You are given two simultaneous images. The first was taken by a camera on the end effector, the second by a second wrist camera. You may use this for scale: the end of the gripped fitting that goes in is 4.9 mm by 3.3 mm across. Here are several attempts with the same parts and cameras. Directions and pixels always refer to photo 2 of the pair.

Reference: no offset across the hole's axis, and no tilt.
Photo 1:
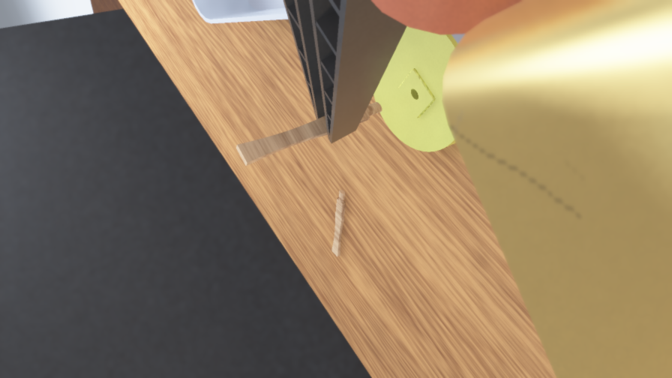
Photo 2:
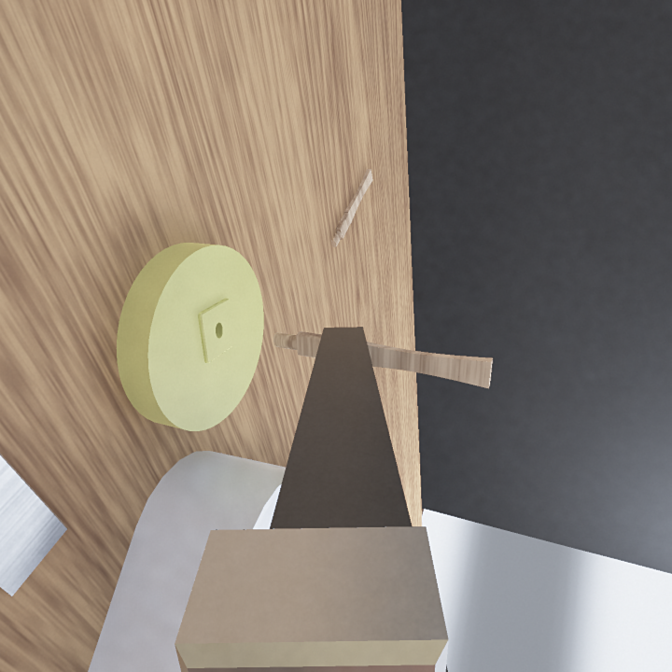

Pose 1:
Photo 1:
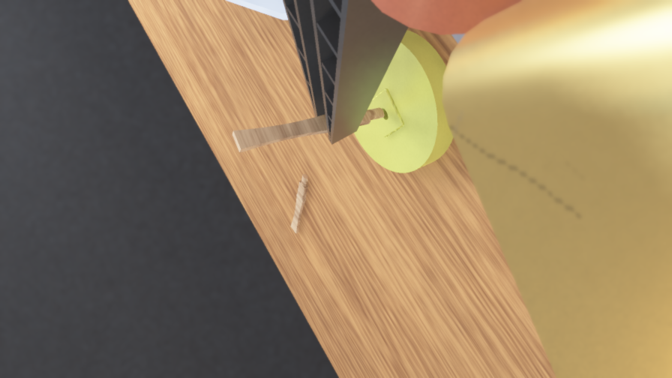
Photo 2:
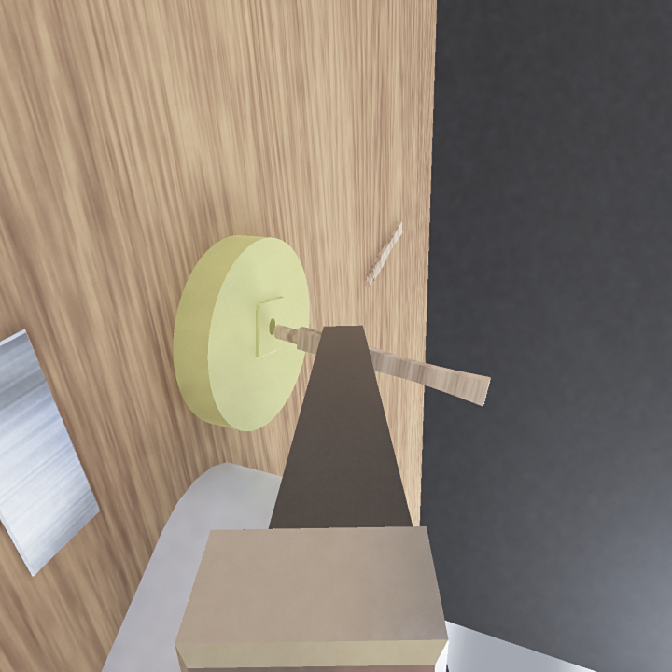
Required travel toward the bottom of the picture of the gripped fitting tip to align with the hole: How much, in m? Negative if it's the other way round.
-0.0012
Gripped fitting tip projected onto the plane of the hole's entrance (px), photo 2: (269, 330)
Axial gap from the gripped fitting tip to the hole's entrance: 0.0027 m

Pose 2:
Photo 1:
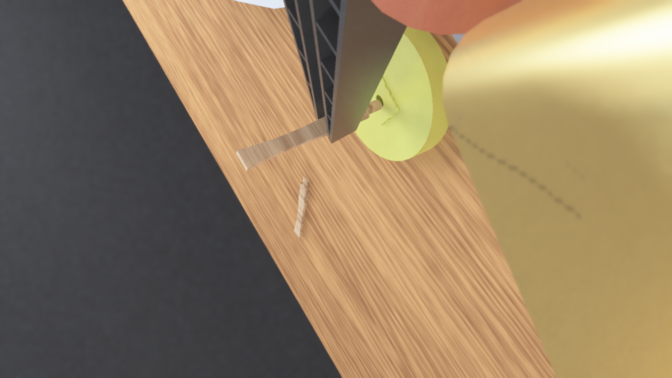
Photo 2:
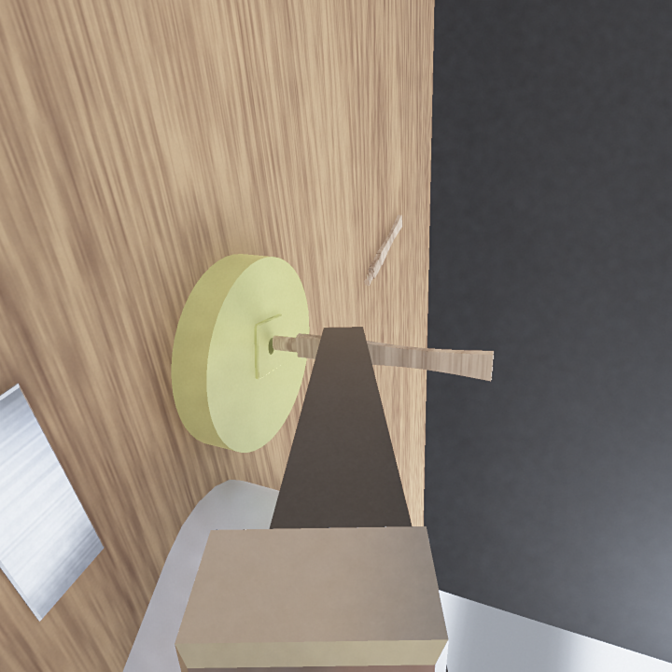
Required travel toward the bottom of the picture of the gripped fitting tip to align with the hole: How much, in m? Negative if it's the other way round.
0.0012
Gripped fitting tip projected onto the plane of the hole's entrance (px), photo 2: (271, 342)
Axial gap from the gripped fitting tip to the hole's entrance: 0.0012 m

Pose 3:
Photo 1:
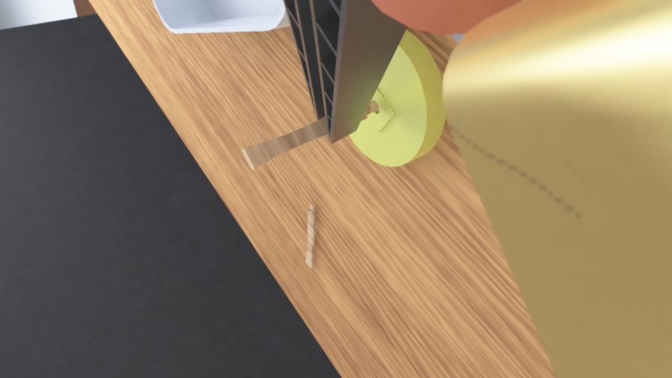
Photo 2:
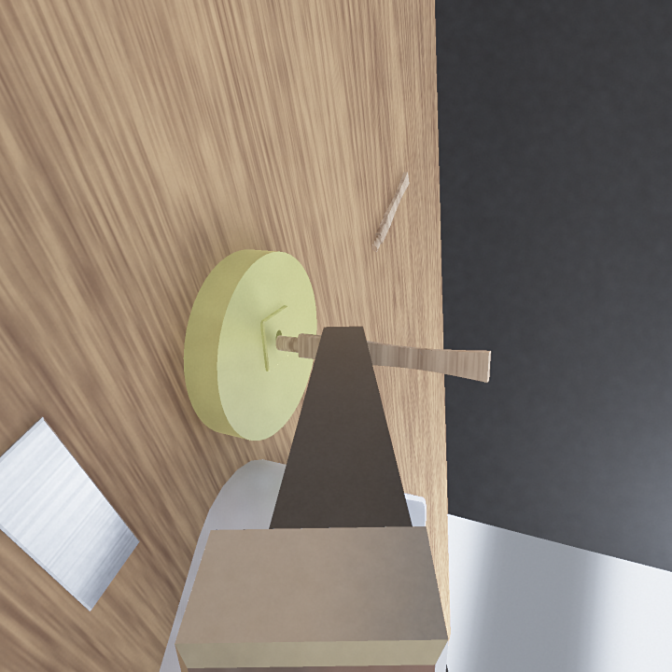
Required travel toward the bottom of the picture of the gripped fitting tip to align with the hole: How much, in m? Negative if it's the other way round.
-0.0016
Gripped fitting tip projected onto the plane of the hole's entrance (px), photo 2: (273, 342)
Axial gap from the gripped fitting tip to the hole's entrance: 0.0017 m

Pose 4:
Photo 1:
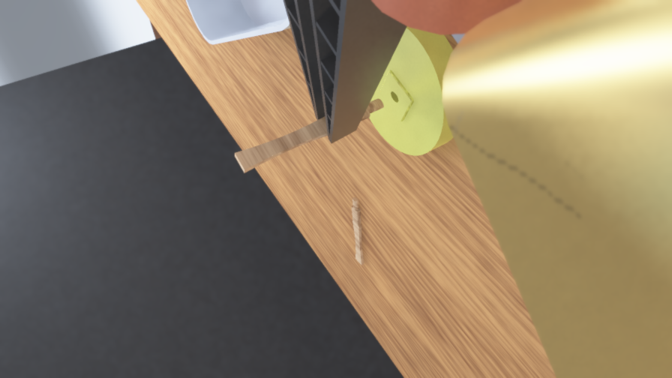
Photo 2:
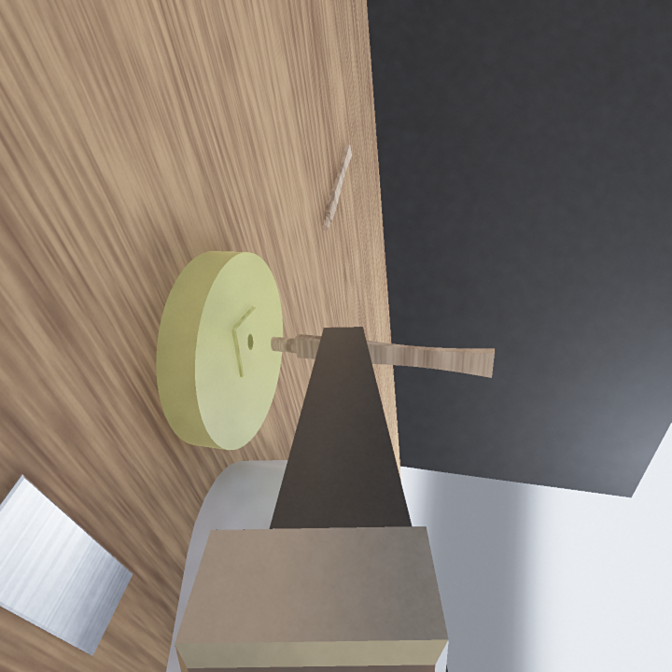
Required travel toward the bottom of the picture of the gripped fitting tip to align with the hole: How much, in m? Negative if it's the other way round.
0.0000
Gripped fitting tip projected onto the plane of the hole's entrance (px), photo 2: (250, 341)
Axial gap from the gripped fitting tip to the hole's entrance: 0.0076 m
